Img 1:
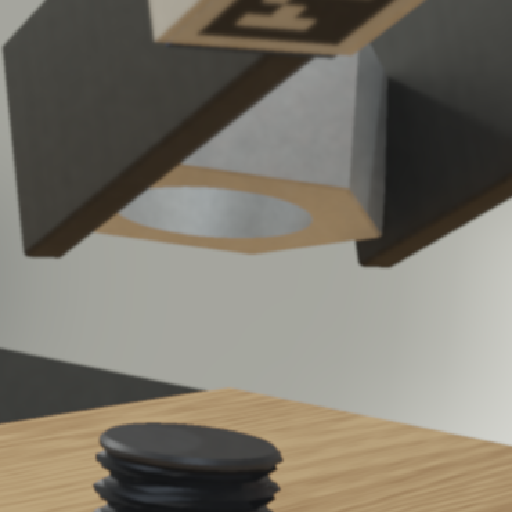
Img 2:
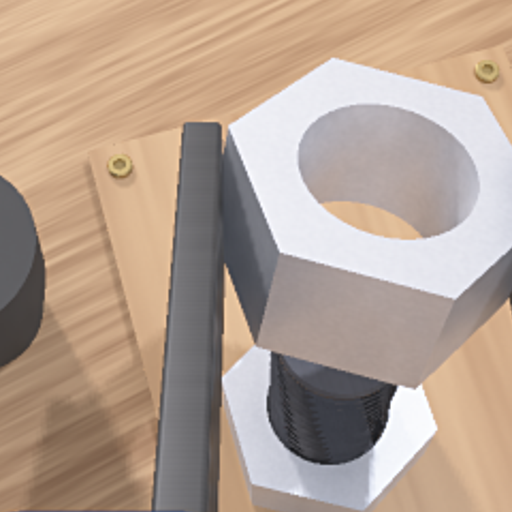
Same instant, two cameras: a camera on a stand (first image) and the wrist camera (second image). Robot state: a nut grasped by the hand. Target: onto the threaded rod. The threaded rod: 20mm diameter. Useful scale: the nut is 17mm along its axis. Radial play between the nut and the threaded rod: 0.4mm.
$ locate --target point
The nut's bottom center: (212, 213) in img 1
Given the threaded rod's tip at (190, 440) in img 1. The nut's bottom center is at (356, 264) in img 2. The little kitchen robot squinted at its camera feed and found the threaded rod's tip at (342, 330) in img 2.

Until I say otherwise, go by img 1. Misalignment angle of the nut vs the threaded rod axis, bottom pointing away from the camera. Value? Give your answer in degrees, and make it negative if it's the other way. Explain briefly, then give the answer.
If it were straight, the nut would be seen about 85° from end-on
It's seen about 104° from end-on
Its top leans 104 - 85 = 19° farther from the camera, so its bottom points closer to the camera
So: -19

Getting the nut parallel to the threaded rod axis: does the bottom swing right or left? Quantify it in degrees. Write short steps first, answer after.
Bottom at (212, 213)
10 mm back along its center line: (219, 121)
If it were straight, that would be at (220, 117)
The difference has a component of 0.7 px left
At about 9.64 px/mm, that's 0.7 / 9.64 = 0.1 mm
Its top leans asin(0.1 / 10) = 1° that way, so its bottom points right
So: 1° left

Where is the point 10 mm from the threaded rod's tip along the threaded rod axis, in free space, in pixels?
(198, 346)

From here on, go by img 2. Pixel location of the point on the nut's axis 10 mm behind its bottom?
(375, 210)

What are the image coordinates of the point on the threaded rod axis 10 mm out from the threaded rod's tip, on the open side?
(347, 305)

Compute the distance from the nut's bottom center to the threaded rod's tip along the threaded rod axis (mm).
24.1

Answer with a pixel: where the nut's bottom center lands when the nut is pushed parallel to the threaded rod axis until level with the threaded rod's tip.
(343, 330)

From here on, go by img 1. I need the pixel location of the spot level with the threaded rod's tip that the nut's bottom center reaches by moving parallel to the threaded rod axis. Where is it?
(191, 440)

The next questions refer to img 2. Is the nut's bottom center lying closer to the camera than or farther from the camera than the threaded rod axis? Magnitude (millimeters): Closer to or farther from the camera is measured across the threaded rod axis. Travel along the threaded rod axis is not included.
0.1 mm farther

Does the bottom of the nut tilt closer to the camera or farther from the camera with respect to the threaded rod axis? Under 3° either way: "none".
closer
